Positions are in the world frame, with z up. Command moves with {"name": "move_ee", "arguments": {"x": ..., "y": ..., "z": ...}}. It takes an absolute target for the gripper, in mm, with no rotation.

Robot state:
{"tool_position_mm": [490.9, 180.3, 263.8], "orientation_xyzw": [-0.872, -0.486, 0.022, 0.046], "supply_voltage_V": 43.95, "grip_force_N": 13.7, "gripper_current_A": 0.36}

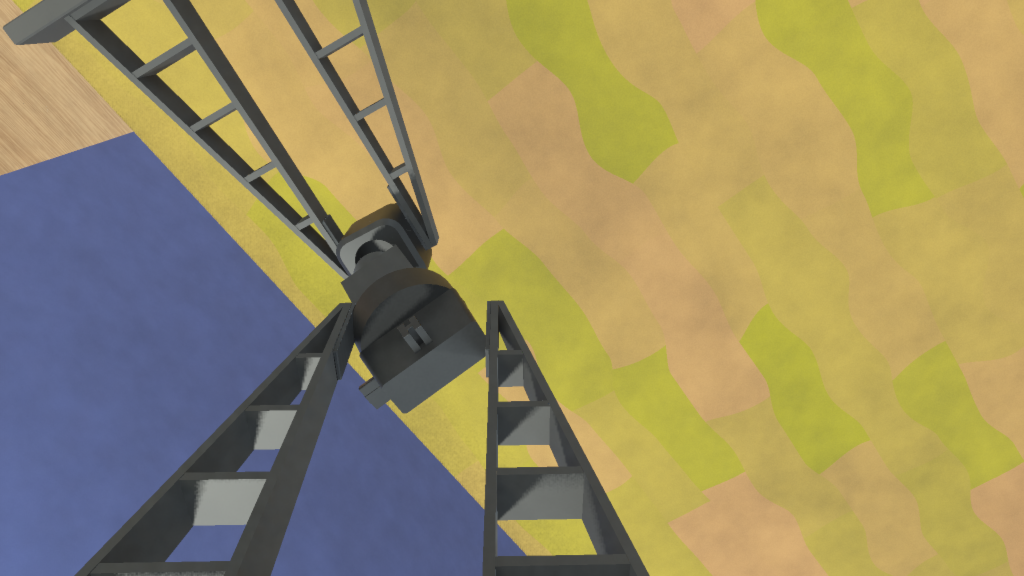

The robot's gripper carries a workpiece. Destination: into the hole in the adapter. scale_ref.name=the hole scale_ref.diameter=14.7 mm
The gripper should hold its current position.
{"name": "move_ee", "arguments": {"x": 490.9, "y": 180.3, "z": 263.8}}
